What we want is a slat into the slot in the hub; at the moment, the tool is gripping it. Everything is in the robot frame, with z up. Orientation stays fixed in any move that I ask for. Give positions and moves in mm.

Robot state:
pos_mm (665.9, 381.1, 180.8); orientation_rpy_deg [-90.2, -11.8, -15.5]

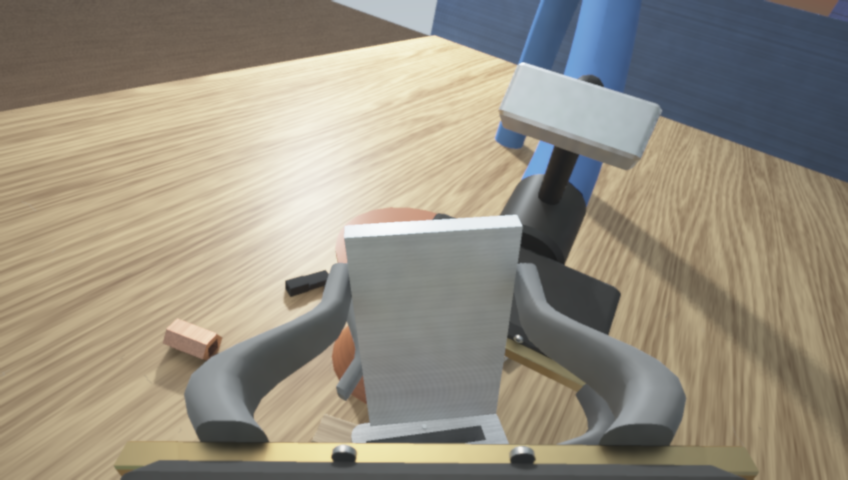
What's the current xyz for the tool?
(665.9, 381.1, 180.8)
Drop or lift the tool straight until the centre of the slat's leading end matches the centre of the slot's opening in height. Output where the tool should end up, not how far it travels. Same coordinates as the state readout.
(665.9, 381.1, 165.6)
